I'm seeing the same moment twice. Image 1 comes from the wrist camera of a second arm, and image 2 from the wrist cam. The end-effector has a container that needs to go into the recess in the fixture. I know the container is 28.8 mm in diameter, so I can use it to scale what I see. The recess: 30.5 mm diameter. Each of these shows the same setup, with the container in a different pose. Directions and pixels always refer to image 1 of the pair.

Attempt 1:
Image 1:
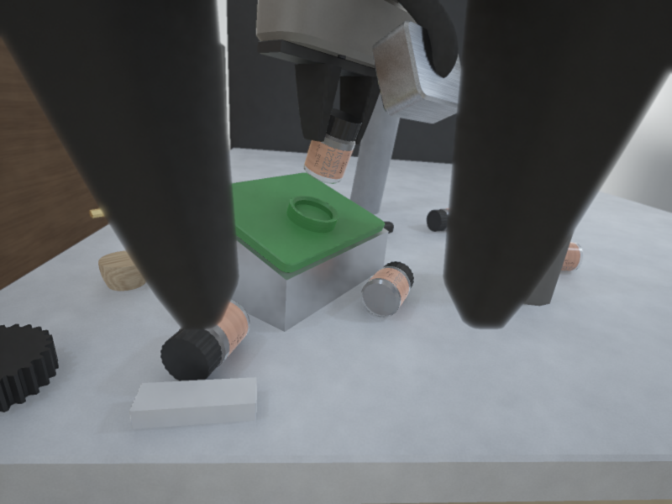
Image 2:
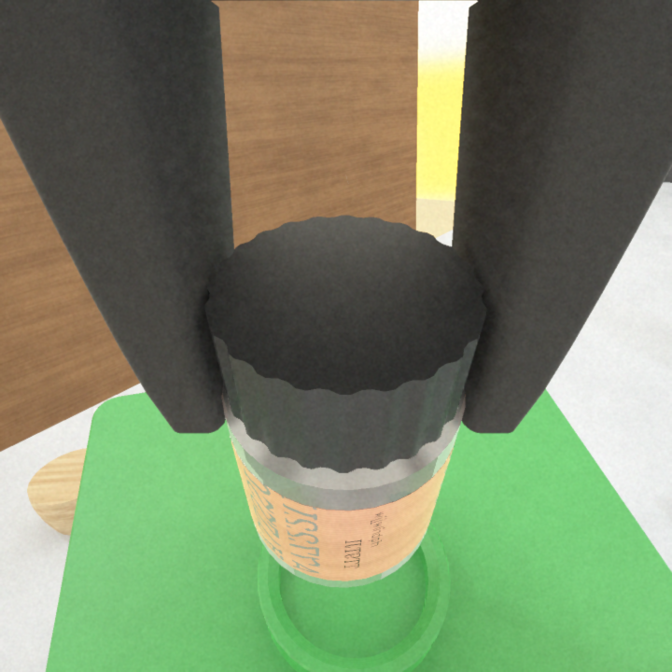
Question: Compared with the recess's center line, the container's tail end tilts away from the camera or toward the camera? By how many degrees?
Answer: 0.0°

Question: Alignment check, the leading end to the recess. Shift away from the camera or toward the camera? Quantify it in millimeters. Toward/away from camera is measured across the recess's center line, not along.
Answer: away, 1.0 mm
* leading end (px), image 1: (321, 175)

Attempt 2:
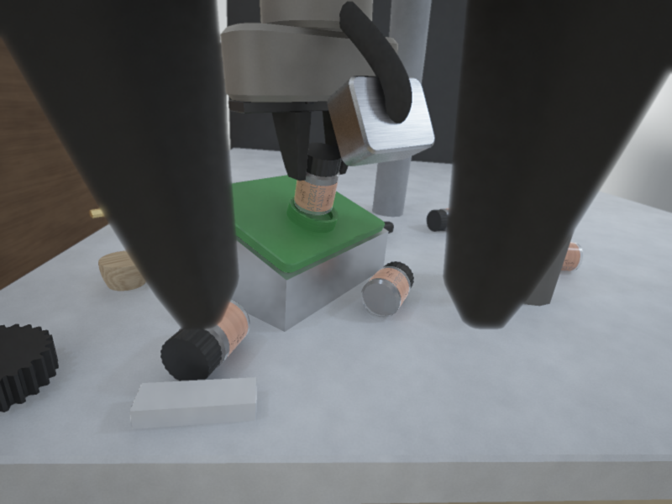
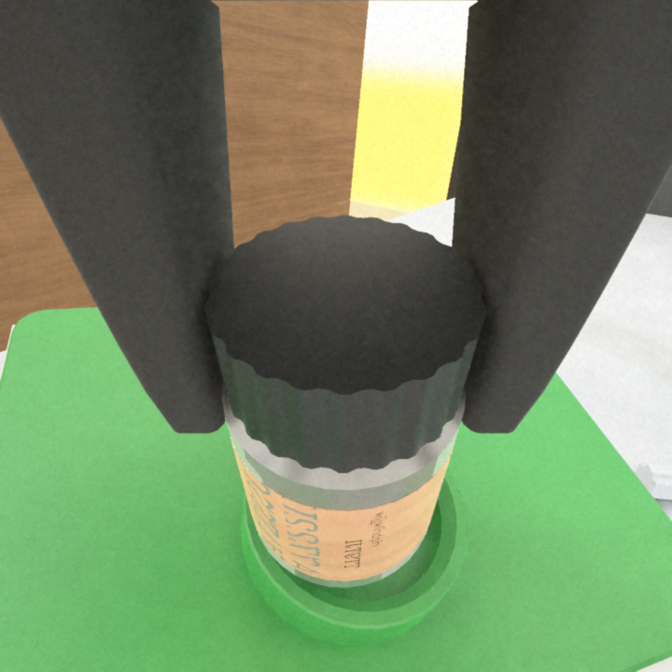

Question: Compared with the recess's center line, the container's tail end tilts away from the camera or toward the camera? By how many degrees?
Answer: toward, 7.0°

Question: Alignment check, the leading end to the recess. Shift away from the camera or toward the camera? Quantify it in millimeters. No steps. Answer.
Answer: away, 3.2 mm
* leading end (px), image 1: (312, 206)

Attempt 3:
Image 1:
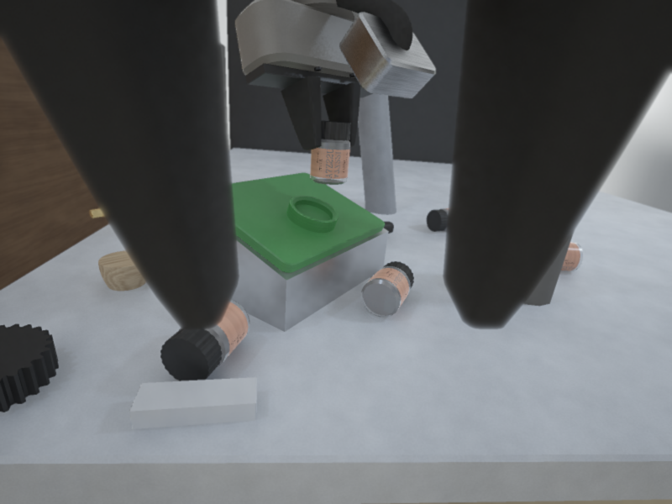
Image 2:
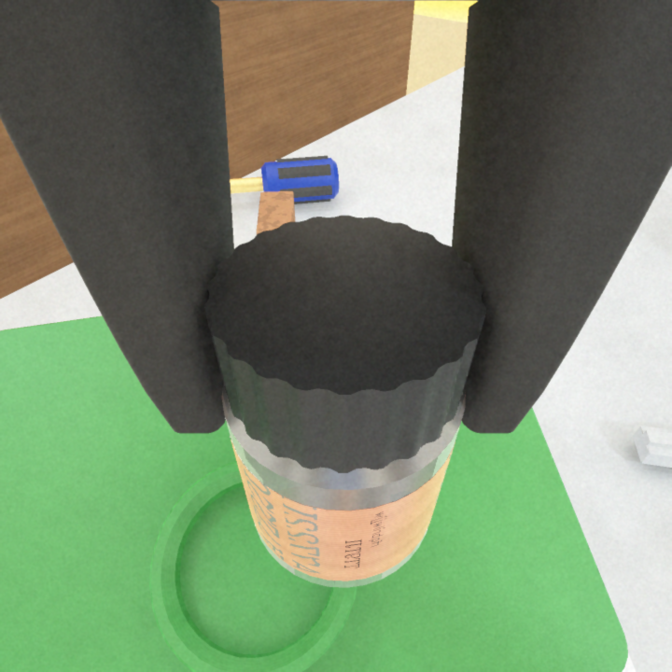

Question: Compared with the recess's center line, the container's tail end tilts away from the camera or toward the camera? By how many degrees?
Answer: away, 10.4°

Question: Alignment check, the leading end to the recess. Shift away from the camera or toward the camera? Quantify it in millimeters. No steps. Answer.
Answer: toward, 17.0 mm
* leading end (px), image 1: (328, 181)

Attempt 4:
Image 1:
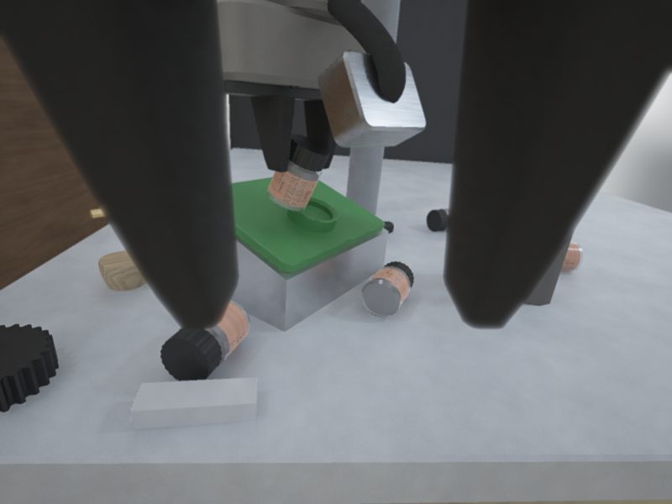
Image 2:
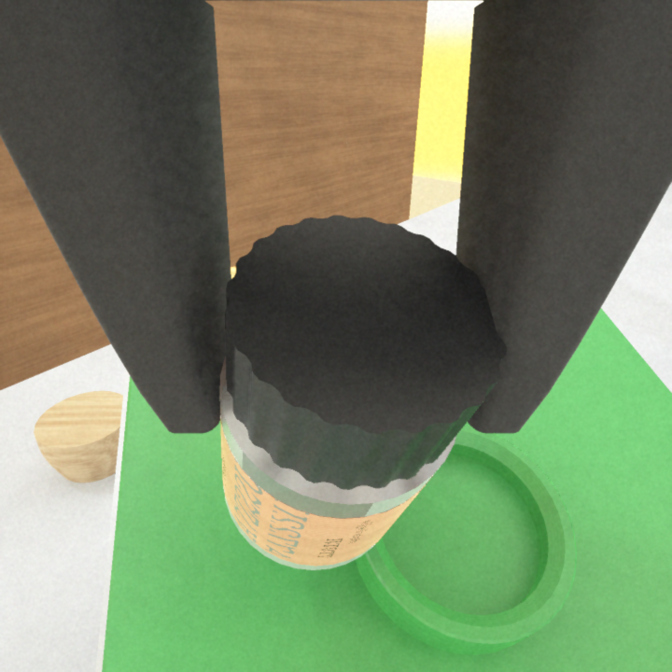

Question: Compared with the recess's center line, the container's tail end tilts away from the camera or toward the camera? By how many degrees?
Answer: away, 1.0°

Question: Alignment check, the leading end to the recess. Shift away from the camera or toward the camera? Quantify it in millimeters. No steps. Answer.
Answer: away, 17.2 mm
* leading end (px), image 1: (285, 201)
